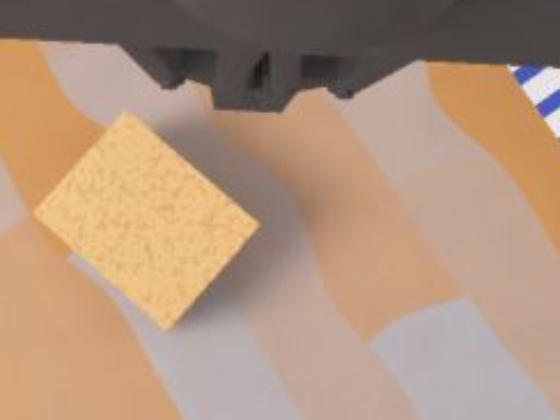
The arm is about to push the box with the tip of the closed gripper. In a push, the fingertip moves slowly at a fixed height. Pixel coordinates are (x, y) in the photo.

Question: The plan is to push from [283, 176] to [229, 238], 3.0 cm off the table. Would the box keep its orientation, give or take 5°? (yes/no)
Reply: no
